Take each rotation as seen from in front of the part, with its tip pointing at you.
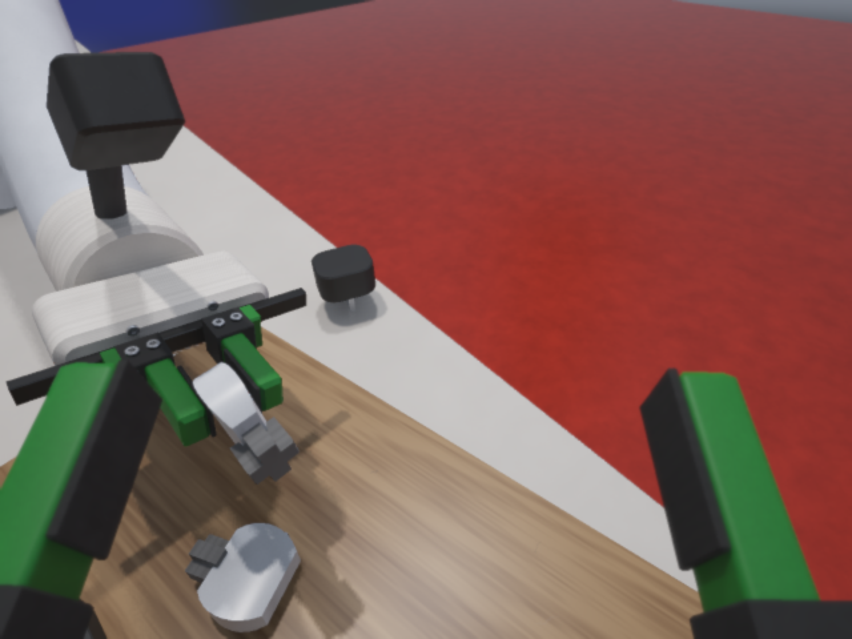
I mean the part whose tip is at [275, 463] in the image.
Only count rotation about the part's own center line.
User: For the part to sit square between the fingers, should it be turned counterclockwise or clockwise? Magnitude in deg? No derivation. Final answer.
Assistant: 17 deg clockwise
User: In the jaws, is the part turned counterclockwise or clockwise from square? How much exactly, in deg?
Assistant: 17 deg counterclockwise
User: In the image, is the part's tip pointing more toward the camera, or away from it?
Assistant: Toward
